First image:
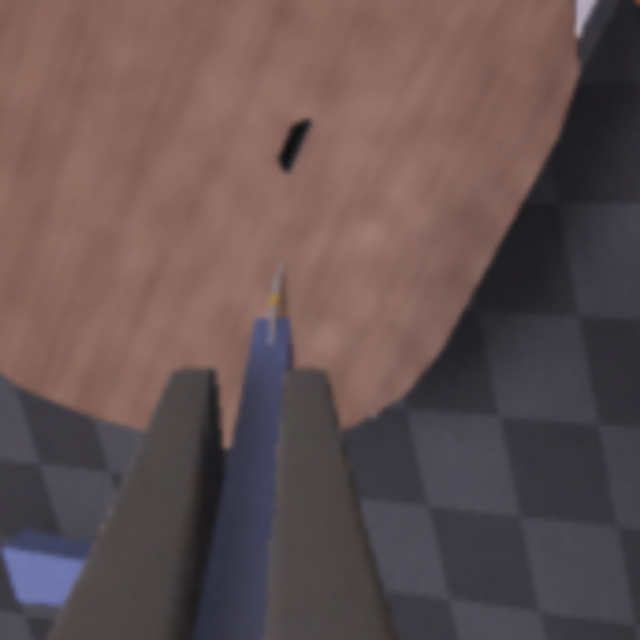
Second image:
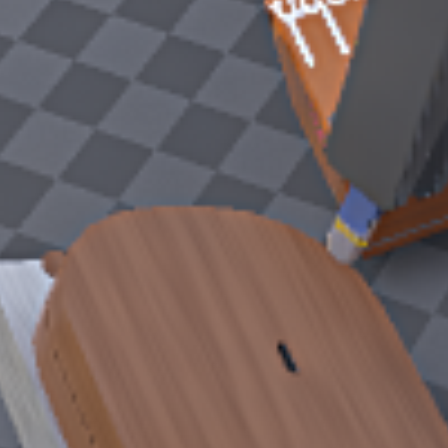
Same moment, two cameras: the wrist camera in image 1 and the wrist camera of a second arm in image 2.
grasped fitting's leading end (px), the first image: (282, 282)
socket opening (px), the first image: (292, 145)
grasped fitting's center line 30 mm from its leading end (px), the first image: (244, 599)
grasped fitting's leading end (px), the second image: (335, 256)
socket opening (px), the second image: (286, 358)
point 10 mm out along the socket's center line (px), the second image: (316, 306)
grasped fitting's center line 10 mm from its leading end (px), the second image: (367, 200)
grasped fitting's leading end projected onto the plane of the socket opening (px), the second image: (283, 349)
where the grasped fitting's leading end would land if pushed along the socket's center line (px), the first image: (300, 131)
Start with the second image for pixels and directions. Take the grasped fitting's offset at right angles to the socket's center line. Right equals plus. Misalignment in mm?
-1 mm
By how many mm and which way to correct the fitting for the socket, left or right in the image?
1 mm right
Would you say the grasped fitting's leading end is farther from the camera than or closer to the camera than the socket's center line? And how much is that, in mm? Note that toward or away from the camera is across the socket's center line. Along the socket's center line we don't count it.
farther, 1 mm
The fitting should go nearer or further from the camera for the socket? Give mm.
Nearer, 1 mm.
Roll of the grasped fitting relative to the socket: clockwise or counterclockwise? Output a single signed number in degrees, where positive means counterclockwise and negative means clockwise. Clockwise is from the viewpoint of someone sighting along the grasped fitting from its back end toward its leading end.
24
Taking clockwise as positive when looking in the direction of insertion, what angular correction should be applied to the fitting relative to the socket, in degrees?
24°
